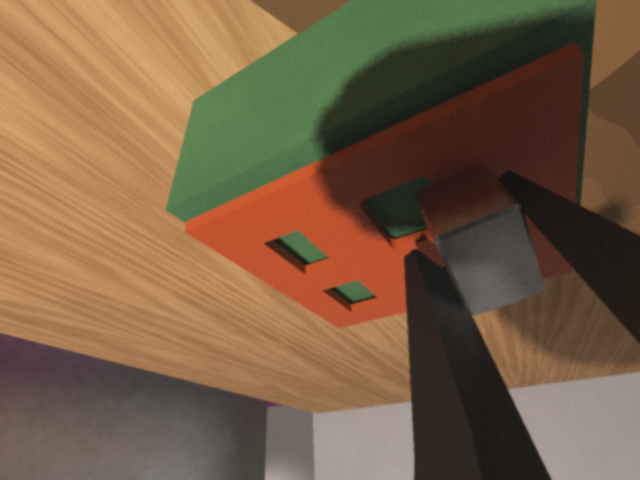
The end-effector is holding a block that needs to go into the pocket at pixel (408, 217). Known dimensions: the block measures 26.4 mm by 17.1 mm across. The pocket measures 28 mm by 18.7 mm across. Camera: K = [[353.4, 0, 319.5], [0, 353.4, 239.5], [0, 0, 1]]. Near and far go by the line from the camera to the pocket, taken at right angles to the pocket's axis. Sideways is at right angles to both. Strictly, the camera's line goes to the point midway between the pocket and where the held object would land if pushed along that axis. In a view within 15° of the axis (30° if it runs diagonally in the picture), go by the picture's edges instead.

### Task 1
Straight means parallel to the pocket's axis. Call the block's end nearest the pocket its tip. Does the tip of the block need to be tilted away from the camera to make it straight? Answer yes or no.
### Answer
no
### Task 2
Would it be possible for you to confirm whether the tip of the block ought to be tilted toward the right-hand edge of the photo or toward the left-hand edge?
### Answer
It ought to be tilted toward the right-hand edge.
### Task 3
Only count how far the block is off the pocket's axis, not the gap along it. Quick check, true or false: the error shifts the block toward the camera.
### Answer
True
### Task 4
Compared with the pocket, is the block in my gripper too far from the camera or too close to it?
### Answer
It's too close to the camera.
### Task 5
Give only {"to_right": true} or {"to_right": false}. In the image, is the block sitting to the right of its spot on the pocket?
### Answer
{"to_right": true}
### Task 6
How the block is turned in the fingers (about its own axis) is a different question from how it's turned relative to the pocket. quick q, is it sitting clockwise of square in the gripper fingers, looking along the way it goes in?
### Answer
yes
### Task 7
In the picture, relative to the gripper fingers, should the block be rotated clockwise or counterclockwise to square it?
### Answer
It should be rotated counterclockwise.
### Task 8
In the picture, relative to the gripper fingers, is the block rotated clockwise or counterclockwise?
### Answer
It's rotated clockwise.
